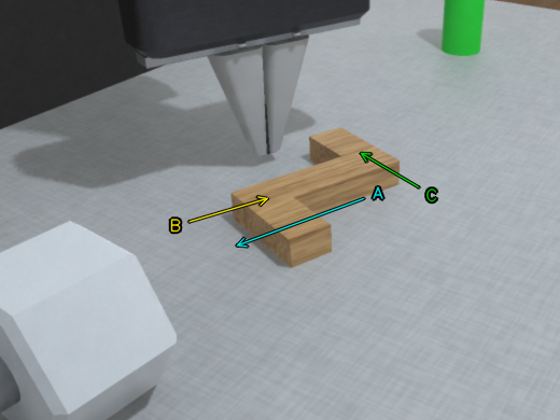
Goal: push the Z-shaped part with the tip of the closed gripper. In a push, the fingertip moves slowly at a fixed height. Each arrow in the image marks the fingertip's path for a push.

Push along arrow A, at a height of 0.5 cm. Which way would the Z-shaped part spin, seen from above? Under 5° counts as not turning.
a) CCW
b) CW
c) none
b

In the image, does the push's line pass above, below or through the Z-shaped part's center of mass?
Below it

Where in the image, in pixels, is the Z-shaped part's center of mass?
[319, 188]

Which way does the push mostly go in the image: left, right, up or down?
left
